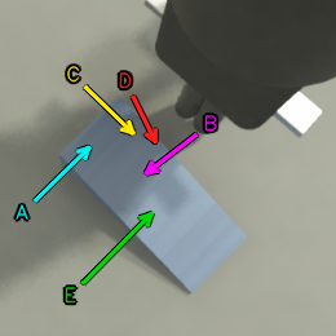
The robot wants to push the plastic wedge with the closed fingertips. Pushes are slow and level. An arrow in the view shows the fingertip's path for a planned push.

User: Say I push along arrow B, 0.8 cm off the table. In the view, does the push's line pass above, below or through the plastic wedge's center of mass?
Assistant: Through it

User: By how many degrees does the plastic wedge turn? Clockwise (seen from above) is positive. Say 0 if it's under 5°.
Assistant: 0
